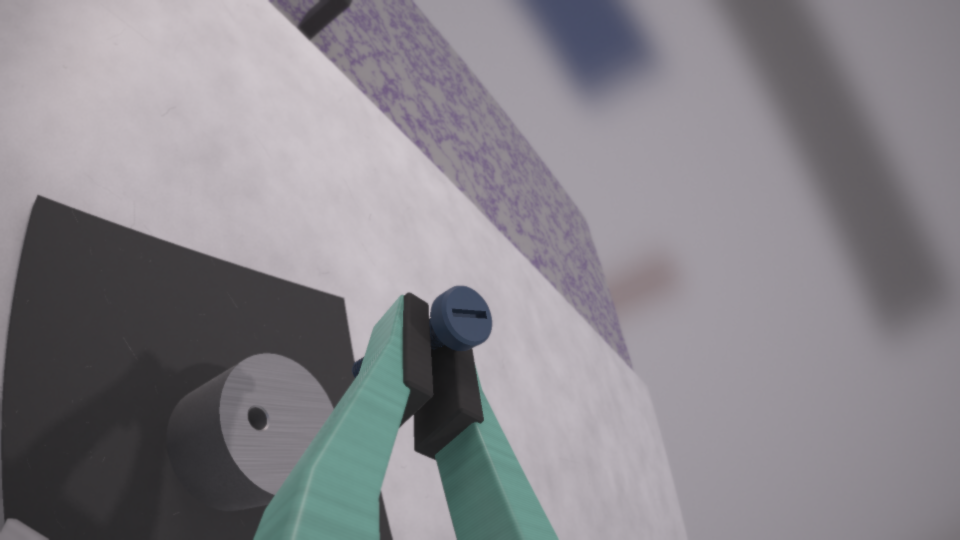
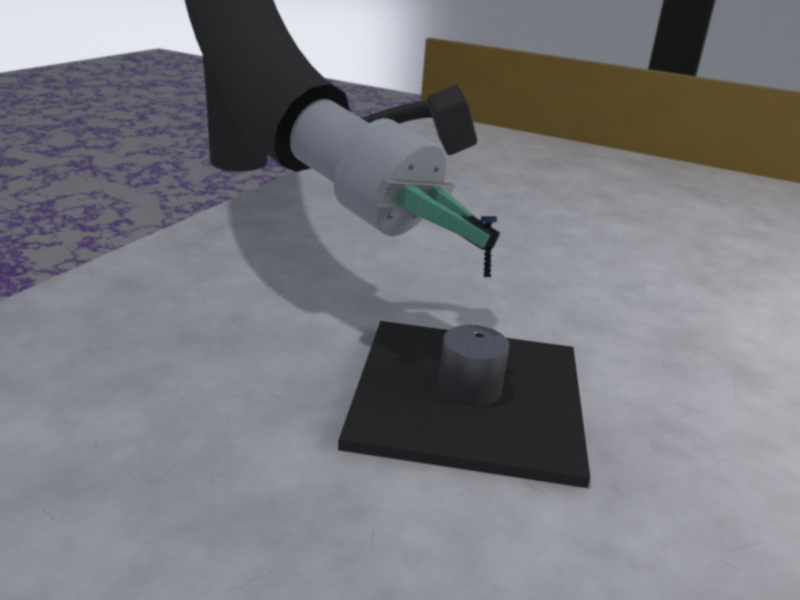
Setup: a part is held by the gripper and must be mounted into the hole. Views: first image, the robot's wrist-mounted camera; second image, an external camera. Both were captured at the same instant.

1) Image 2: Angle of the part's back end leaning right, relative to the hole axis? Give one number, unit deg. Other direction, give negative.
-6.3

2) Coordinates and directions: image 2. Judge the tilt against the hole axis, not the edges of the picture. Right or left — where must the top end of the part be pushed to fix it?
It must be pushed to the right.

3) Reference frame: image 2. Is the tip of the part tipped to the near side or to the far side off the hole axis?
near side

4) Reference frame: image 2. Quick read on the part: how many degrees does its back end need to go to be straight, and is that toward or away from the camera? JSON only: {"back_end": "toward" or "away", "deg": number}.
{"back_end": "toward", "deg": 19.4}
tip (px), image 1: x=362, y=371
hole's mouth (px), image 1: x=258, y=418
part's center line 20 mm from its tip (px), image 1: x=403, y=349
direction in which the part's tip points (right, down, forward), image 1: [-0.63, 0.40, 0.67]
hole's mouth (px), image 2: x=479, y=334
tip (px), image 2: x=487, y=277
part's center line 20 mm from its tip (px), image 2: x=487, y=248
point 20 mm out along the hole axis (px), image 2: x=482, y=311
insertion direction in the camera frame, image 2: [-0.07, 0.88, 0.46]
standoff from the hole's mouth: 47.1 mm
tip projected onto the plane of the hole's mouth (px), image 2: x=479, y=334
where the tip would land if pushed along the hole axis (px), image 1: x=257, y=418
